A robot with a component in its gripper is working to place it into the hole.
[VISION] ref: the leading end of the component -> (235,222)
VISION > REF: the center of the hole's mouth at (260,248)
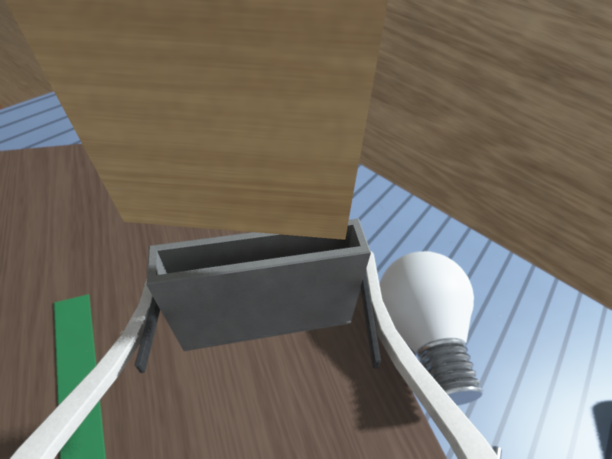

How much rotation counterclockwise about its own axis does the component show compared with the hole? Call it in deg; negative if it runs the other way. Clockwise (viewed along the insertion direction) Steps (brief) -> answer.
Across its tip, its midline runs from (128,214) to (345,231)
Matched to the hole, that would run from (121,237) to (341,208)
So it's rolled about 16° clockwise
So: -16
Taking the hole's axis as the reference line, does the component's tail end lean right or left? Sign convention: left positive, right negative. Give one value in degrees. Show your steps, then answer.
Tip at (235,222)
30 mm back along its center line: (214,105)
If it were straight, that would be at (216,104)
The difference has a component of 1.9 px left
At about 6.36 px/mm, that's 1.9 / 6.36 = 0.3 mm
Its tail end leans asin(0.3 / 30) = 1° that way, so its tip points right
So: 1
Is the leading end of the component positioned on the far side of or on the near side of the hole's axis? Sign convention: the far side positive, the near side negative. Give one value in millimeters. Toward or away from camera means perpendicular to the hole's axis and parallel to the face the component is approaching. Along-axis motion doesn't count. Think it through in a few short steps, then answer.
Tip at (235,222), hole at (260,248)
Gap along the axis ≈ 13.7 mm
Pushed straight in, it lands at (241,257)
Its miss has a component of 6.4 px to the near side
Scale that way ≈ 3.29 px/mm
Offset = 6.4 / 3.29 = 1.9 mm
So: -1.9
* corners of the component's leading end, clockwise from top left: (131,206), (345,222), (345,240), (124,222)
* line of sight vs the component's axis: 39°
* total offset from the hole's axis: 5.3 mm
